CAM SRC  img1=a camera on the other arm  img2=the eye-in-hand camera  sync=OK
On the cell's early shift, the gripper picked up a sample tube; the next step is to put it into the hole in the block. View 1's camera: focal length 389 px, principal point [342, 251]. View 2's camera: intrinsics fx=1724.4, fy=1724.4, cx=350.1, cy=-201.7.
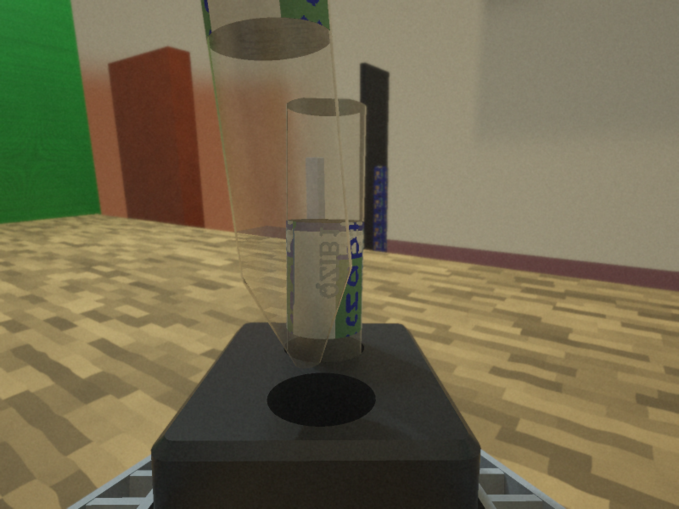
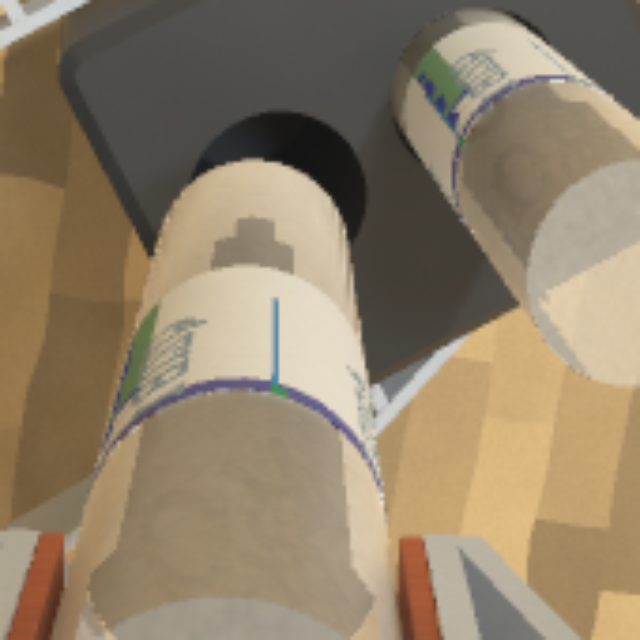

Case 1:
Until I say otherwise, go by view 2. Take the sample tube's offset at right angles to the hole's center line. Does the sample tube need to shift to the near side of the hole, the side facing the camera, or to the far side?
far
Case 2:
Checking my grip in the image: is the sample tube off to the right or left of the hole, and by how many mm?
Left, 2.6 mm
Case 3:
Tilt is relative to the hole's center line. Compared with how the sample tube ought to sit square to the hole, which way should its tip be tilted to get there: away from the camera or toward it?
Toward it
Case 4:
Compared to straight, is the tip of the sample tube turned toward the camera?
No
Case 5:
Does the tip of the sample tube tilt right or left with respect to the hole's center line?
right
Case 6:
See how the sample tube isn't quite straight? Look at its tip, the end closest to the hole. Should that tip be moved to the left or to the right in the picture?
Left
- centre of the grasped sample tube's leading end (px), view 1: [307, 361]
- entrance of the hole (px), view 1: [321, 396]
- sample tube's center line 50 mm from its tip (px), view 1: [273, 59]
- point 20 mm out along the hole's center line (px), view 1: [322, 290]
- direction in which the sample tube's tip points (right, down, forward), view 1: [0.09, 0.98, 0.20]
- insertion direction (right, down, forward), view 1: [-0.01, 0.99, 0.12]
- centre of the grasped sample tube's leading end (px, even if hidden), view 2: [255, 211]
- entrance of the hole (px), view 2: [277, 199]
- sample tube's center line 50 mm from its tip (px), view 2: [245, 376]
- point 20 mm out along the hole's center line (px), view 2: [299, 261]
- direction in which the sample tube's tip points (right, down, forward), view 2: [-0.04, -0.02, 1.00]
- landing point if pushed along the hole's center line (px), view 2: [249, 190]
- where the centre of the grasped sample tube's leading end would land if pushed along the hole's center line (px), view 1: [307, 402]
